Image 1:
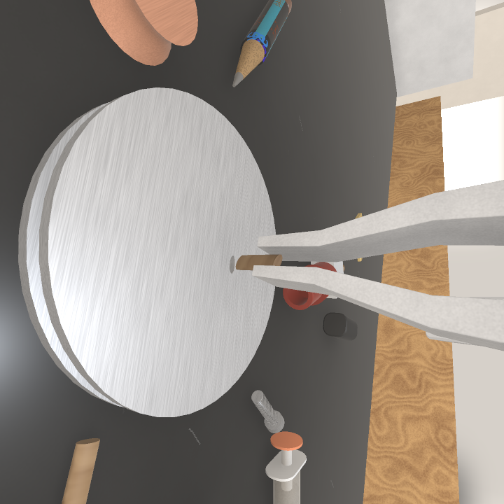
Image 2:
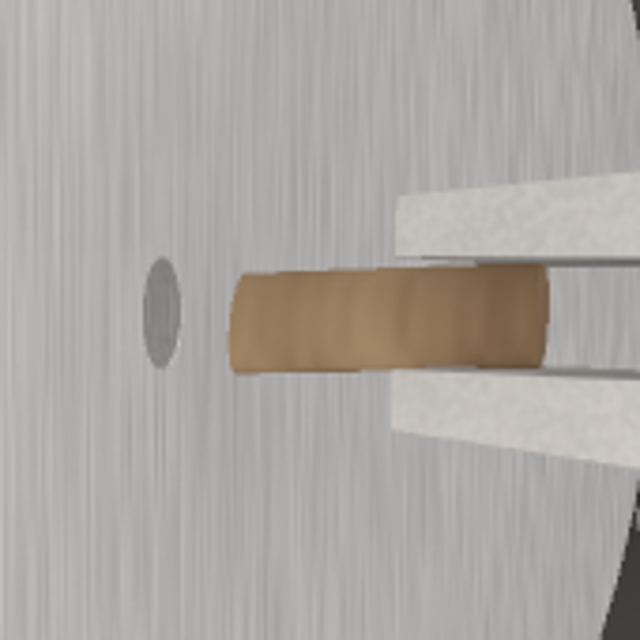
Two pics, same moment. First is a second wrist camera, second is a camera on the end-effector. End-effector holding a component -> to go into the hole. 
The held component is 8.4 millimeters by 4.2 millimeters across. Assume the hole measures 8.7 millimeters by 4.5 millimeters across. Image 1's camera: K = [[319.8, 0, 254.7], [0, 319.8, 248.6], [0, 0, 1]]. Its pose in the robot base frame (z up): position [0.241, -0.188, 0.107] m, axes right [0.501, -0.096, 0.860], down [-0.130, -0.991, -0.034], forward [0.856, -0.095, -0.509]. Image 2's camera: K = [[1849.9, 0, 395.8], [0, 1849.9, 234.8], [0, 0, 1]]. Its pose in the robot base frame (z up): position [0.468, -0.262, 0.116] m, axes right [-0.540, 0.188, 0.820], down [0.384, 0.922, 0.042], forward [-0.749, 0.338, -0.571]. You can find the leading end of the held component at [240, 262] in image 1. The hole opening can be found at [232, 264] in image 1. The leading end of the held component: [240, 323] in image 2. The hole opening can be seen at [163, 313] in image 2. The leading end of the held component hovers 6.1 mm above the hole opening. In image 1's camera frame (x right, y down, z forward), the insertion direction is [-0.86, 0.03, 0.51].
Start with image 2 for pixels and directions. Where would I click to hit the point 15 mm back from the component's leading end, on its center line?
[421, 318]

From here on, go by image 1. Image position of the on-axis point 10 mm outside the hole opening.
[249, 264]

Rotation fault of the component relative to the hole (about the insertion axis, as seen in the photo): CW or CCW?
CW

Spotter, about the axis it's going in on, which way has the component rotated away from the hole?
Clockwise

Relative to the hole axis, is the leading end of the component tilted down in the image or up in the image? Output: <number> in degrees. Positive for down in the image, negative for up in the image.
-1

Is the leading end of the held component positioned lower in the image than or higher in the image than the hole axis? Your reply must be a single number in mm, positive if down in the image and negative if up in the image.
-1.0

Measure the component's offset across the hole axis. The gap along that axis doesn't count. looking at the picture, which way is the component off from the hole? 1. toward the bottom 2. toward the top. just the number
2

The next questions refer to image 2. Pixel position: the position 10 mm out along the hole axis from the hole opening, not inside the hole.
[261, 321]

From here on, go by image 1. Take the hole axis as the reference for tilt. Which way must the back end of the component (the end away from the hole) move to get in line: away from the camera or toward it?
Away from the camera

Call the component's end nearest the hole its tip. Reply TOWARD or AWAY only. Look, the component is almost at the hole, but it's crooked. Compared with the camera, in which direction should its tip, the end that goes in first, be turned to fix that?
TOWARD

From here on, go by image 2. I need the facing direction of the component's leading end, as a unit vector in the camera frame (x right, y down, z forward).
[-0.95, 0.04, 0.32]

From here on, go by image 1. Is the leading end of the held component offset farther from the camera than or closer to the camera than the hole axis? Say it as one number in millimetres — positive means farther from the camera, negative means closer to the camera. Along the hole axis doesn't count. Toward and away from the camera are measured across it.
-2.1

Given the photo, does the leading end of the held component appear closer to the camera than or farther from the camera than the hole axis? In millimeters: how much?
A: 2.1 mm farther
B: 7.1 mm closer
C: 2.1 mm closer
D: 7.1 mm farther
C

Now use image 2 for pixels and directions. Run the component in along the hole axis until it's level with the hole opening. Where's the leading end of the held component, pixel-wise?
[182, 317]

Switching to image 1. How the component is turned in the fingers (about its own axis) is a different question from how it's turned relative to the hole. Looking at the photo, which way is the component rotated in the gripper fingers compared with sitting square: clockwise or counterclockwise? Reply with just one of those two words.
clockwise

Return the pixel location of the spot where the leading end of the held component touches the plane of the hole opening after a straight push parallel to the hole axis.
[230, 262]

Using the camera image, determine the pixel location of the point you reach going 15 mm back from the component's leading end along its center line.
[262, 262]
